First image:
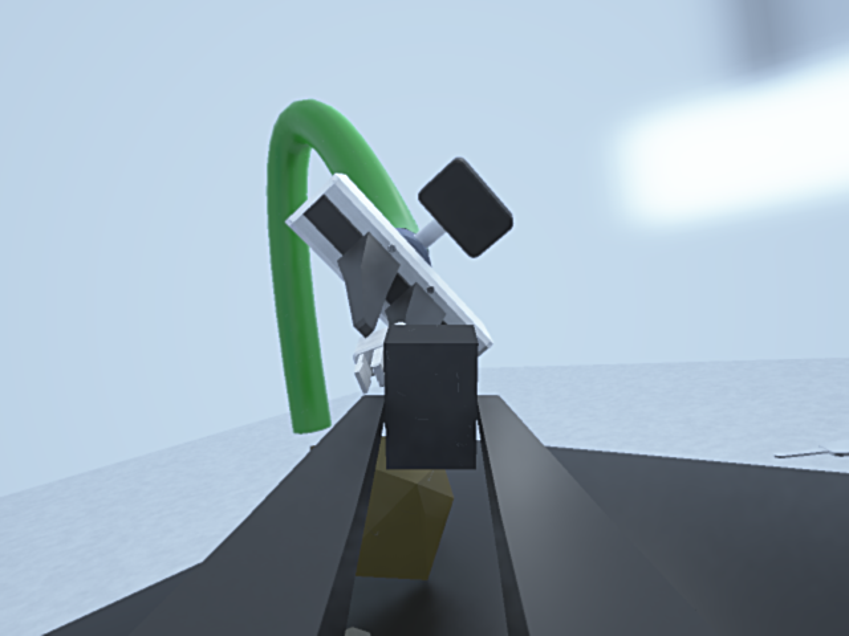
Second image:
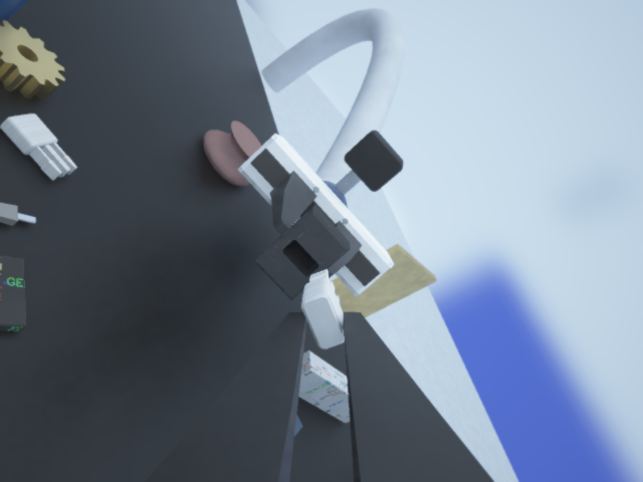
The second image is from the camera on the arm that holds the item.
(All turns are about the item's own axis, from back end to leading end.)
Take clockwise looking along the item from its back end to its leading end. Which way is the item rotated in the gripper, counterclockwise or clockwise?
counterclockwise
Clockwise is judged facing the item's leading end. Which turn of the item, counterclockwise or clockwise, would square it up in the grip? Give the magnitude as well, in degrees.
21.5° counterclockwise
